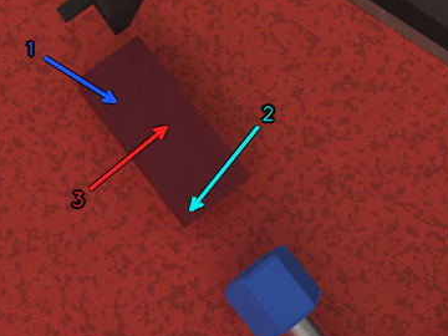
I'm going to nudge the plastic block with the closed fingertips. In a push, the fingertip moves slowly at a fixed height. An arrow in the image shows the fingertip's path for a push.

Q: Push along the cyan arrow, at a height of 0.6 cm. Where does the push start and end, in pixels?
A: From [257, 127] to [191, 209]

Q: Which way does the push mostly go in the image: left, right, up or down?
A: down

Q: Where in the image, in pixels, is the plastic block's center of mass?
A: [161, 132]

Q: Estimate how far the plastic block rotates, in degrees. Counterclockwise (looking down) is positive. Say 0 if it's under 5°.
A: -36
